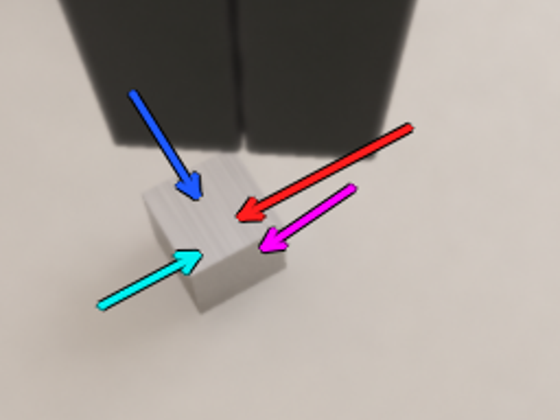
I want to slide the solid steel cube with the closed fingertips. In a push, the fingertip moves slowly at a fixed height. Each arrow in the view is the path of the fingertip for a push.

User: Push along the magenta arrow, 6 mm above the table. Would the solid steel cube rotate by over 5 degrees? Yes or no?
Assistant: Yes
